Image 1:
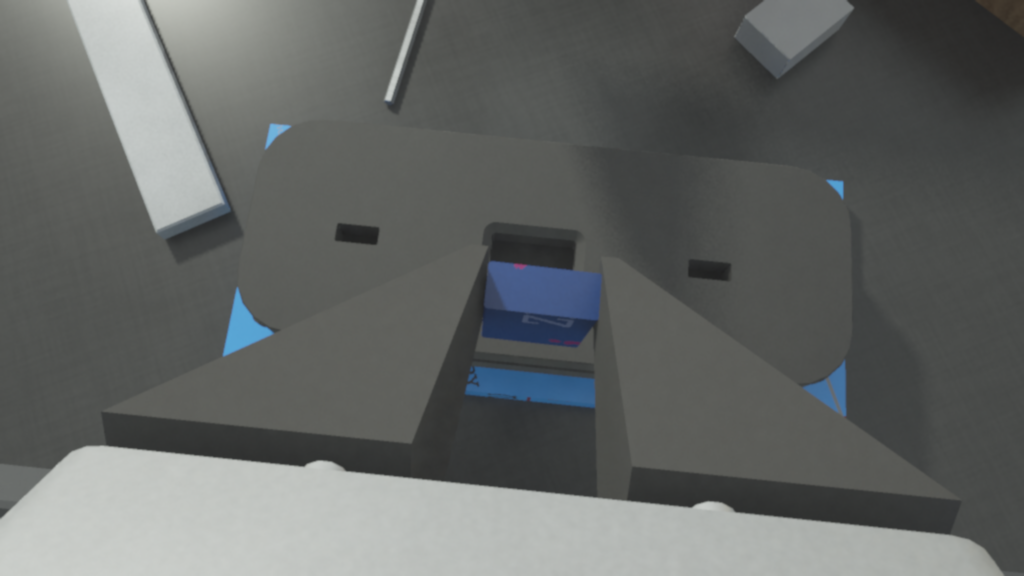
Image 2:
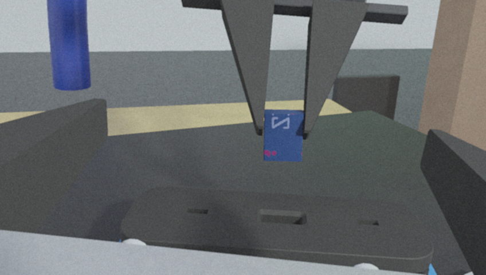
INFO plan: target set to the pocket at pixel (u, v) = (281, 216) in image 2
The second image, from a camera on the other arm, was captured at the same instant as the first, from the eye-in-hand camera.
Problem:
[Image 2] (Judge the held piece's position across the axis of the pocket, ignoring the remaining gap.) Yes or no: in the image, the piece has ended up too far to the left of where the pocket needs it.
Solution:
Yes
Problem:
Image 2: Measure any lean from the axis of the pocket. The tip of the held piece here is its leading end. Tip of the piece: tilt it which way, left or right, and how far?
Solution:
2.2° to the left
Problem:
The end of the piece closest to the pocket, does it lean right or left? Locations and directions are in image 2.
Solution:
It leans right.
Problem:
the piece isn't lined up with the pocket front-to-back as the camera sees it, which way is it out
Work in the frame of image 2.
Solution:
back, away from the camera
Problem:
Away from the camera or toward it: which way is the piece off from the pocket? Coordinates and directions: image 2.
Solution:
away
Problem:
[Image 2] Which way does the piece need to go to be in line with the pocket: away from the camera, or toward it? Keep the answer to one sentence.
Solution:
It needs to go toward the camera.
